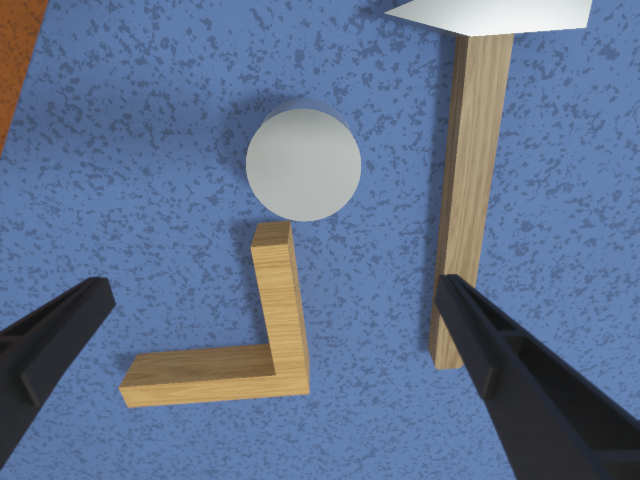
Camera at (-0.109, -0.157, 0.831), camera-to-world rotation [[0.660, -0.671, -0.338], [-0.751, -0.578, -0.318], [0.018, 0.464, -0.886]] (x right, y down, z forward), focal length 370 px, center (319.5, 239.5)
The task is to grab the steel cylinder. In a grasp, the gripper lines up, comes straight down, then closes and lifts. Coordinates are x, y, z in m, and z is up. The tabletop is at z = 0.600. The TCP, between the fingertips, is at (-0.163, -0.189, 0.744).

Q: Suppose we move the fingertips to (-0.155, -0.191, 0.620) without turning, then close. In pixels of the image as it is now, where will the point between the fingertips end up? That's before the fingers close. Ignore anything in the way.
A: (305, 158)

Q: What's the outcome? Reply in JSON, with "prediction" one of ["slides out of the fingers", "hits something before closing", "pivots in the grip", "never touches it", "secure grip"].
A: {"prediction": "secure grip"}

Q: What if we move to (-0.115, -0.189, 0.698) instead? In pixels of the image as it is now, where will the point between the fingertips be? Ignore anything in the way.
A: (371, 128)

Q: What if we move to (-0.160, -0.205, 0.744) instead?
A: (325, 313)
